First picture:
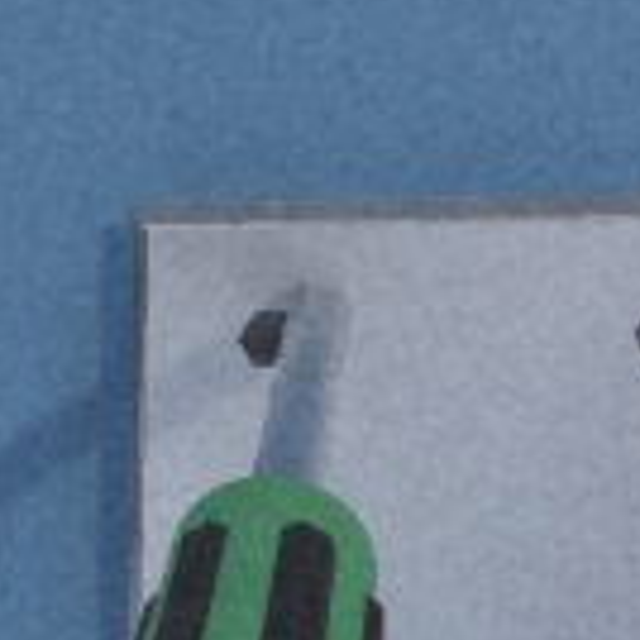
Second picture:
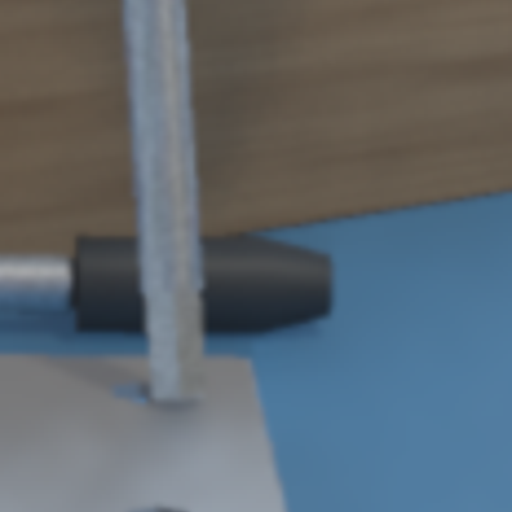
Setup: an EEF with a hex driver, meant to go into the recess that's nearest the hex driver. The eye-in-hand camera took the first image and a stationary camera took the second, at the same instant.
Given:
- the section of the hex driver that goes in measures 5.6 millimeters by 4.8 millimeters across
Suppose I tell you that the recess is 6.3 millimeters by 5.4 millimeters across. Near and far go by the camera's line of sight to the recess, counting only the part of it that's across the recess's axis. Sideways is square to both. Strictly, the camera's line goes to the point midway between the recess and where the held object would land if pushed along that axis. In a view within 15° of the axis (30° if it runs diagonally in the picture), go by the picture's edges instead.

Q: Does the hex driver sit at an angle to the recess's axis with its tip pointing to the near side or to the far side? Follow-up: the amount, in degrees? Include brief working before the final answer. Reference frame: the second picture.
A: If it were straight, the hex driver would be seen about 73° from end-on
It's seen about 86° from end-on
Its rear end leans 86 - 73 = 13° to the far side, so its tip points to the near side
Answer: near side, 13°

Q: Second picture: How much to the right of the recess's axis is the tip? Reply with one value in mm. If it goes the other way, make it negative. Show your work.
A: Tip at (179, 398), recess at (141, 391)
Gap along the axis ≈ 0.7 mm
Pushed straight in, it lands at (179, 405)
Its miss has a component of 38.5 px right
Scale that way ≈ 10.85 px/mm
Offset = 38.5 / 10.85 = 3.5 mm
Answer: 3.5

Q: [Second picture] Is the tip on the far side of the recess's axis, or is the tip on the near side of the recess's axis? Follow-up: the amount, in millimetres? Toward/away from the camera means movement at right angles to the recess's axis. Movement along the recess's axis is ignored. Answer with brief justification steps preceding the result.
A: The second picture: tip at (179, 398), recess at (141, 391)
The first picture: tip at (321, 306), recess at (271, 339)
Let g be the gap along the axis, d the offset away from the second picture's camera, and s the offset to the right in the second picture
s ≈ 3.5 mm
In the second picture it looks -0.5 mm out along the axis: 0.96 g + 0.3 d = -0.5
In the first picture it looks 5.3 mm across the axis (right is positive): -0.86 d + 0.51 s = 5.3
Solving: g = 0.8 mm, d = -4.1 mm
Answer: near side, 4.1 mm
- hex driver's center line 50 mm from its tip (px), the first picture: (271, 572)
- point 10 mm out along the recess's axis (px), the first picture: (289, 374)
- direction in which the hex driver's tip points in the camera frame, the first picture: [0.27, -0.40, 0.87]
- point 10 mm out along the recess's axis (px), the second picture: (143, 289)
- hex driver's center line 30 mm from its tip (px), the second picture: (158, 74)
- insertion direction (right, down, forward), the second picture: [-0.05, 0.96, 0.28]
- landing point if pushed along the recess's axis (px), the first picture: (319, 304)

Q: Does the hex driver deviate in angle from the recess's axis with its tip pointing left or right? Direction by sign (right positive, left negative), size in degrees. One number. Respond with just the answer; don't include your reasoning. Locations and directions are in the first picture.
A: 14

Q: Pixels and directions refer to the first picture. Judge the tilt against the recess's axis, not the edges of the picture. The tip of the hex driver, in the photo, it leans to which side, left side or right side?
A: right
